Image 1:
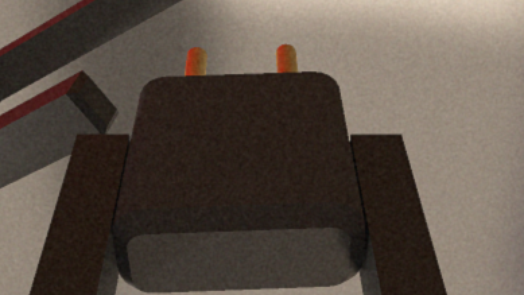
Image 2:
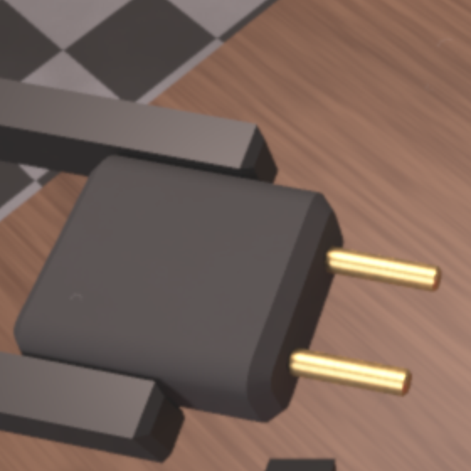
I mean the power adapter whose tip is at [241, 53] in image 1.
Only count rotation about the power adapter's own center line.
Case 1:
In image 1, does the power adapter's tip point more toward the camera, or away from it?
away
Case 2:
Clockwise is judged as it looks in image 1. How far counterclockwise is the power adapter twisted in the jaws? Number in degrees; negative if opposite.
3
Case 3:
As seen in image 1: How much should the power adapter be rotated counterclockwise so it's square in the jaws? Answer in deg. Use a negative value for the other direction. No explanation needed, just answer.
-3
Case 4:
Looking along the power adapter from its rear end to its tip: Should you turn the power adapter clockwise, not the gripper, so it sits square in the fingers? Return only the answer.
yes
